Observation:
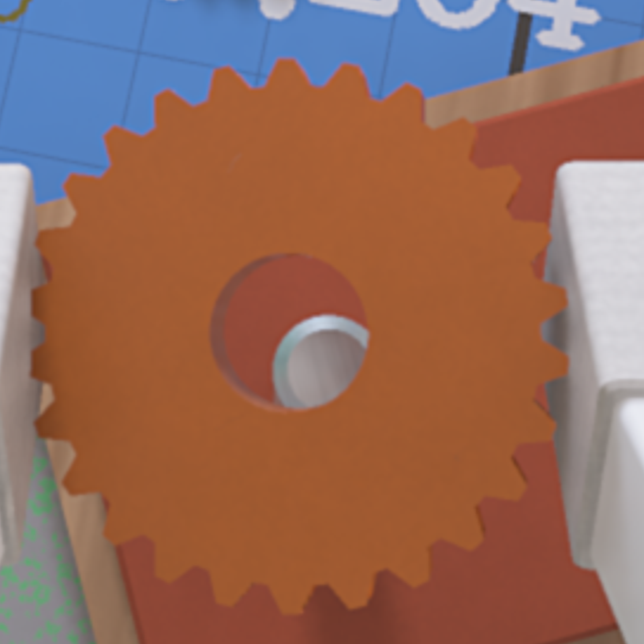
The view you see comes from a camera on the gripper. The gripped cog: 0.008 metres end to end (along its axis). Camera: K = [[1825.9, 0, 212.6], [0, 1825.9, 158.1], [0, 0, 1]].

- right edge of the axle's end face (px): (371, 370)
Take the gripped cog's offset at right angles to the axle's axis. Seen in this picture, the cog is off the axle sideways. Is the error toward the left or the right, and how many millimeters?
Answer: Toward the left, 3.1 mm
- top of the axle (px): (329, 370)
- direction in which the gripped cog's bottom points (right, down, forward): [0.16, 0.09, 0.98]
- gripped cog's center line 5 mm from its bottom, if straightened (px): (299, 325)
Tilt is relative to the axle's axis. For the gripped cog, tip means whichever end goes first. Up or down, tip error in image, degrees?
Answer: Up 7°
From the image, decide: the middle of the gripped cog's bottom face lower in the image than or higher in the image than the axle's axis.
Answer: higher
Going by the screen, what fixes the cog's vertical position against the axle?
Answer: Bring it lower
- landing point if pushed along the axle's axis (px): (297, 347)
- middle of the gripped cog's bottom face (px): (298, 331)
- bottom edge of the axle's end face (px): (330, 412)
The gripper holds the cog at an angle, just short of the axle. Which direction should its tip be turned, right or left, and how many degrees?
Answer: Left, 7 degrees
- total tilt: 10°
